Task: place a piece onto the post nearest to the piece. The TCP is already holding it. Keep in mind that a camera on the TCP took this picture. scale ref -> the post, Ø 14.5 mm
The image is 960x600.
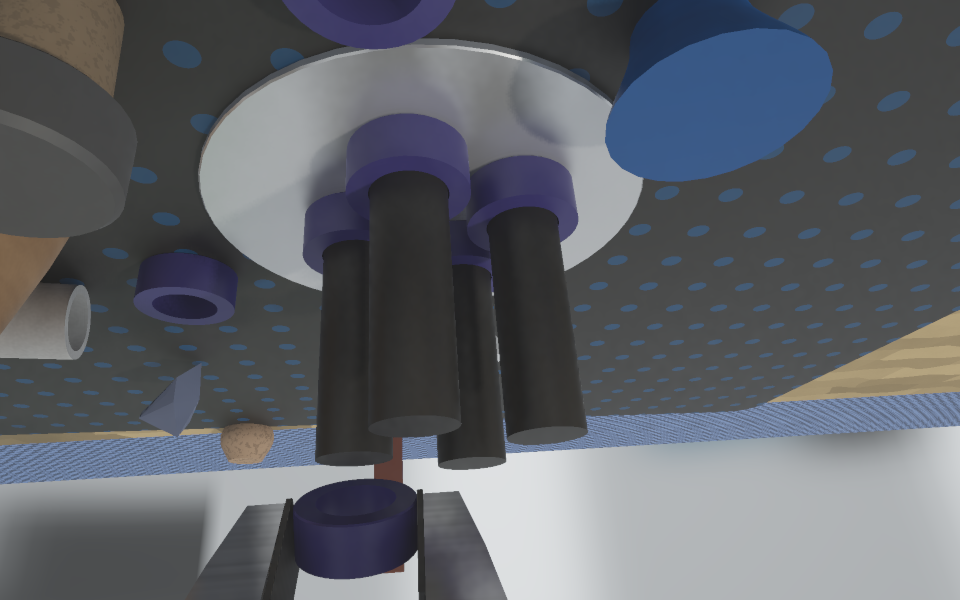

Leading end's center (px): (356, 499)
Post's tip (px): (354, 459)
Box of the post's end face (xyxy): [315, 451, 393, 466]
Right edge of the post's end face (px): (392, 458)
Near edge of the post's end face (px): (354, 451)
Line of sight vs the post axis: 79 deg
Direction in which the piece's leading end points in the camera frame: [-0.02, -1.00, -0.06]
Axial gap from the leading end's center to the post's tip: 0.0068 m
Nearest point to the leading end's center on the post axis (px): (353, 496)
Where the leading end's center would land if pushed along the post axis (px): (356, 463)
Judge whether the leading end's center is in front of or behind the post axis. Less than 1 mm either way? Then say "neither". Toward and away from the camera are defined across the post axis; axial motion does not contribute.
Behind
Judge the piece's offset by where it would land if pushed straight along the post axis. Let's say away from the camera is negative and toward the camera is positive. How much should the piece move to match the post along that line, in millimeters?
+4.1 mm
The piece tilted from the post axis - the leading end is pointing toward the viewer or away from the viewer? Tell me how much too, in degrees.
Toward, 28 deg
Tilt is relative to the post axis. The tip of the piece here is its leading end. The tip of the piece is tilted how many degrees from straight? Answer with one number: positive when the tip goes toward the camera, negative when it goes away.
+28°
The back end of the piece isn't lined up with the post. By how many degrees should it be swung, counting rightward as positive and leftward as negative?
-3°
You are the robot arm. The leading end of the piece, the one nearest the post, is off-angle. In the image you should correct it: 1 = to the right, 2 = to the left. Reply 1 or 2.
1
